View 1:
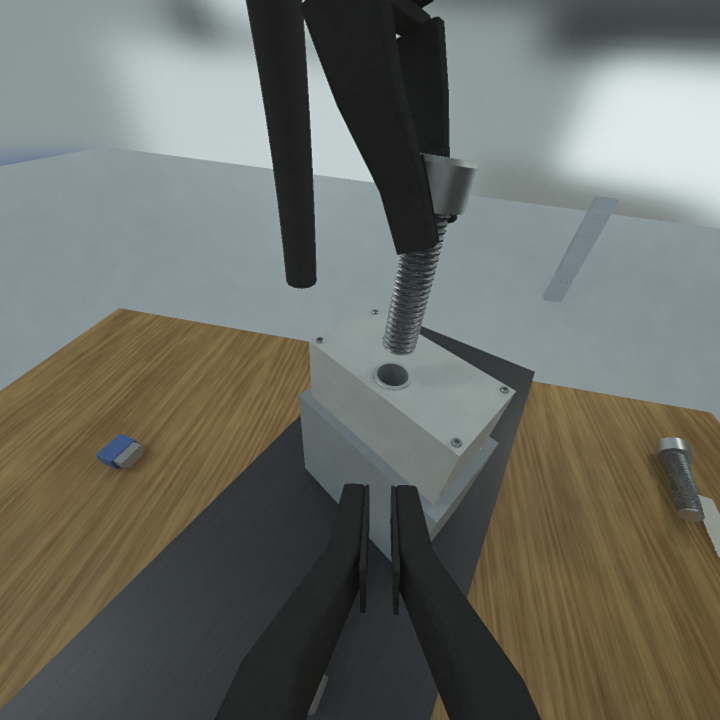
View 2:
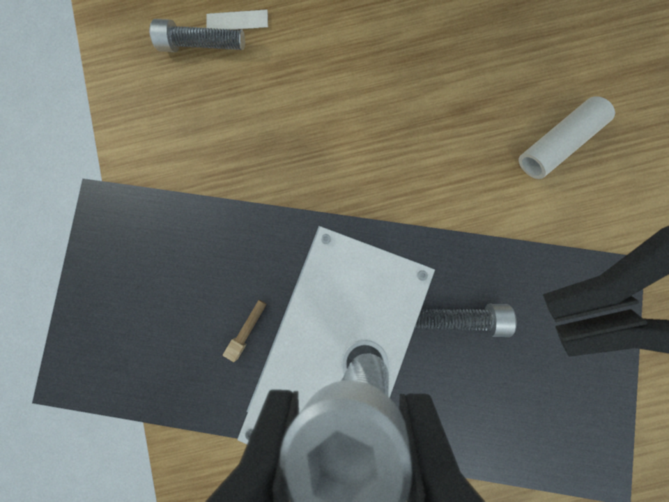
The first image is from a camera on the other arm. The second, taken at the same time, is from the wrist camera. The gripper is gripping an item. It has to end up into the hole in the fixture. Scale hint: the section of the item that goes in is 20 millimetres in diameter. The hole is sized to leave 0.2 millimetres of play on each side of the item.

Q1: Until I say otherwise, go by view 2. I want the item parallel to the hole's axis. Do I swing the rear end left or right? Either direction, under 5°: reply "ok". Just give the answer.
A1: Right

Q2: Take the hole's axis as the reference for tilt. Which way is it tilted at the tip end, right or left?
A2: right

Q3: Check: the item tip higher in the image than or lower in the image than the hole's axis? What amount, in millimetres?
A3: Higher, 0.1 mm

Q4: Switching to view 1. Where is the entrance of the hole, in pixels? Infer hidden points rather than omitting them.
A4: (392, 374)

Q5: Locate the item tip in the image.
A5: (398, 346)

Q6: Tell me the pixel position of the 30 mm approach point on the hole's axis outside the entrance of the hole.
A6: (400, 337)

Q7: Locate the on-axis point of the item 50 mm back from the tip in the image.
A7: (417, 263)

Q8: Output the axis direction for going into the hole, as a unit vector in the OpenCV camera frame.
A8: [-0.08, 0.74, 0.67]

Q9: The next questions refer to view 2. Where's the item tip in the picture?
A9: (368, 374)

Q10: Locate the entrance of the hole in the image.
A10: (365, 364)

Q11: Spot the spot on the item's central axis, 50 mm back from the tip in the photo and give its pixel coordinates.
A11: (359, 407)

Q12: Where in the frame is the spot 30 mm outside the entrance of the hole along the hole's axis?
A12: (369, 377)

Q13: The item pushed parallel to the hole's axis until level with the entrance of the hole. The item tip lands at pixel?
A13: (365, 363)

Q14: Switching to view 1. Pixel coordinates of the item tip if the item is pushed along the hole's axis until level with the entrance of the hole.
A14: (392, 374)
